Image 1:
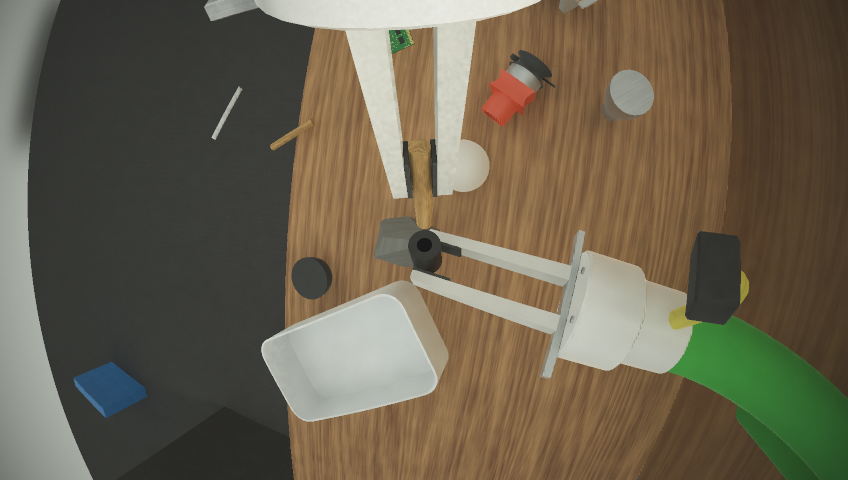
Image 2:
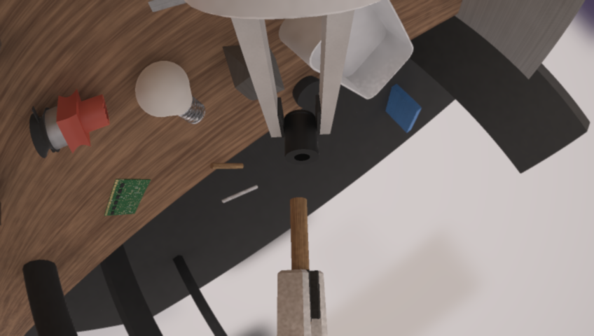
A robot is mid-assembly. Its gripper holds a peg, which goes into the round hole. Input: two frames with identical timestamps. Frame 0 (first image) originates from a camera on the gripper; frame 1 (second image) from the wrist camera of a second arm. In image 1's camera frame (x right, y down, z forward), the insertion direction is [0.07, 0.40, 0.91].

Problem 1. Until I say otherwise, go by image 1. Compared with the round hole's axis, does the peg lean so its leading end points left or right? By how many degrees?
left, 2 deg
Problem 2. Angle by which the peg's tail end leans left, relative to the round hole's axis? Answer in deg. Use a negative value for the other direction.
-2
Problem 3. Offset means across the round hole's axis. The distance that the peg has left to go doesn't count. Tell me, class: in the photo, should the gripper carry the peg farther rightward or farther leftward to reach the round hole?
It should carry it farther leftward.
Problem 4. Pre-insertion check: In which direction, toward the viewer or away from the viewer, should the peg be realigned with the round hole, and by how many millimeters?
Toward the viewer, 2.7 mm
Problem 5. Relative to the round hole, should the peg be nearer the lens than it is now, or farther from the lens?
Nearer
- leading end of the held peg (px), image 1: (424, 221)
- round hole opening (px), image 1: (424, 244)
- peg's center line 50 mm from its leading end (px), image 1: (421, 173)
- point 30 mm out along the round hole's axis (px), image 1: (420, 224)
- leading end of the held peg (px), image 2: (298, 200)
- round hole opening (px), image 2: (302, 157)
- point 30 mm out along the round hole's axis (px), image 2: (304, 204)
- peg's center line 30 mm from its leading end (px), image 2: (299, 252)
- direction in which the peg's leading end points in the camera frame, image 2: [-0.03, -0.89, 0.45]
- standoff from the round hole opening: 27.6 mm
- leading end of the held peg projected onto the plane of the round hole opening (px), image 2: (296, 157)
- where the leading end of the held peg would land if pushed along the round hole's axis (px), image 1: (427, 240)
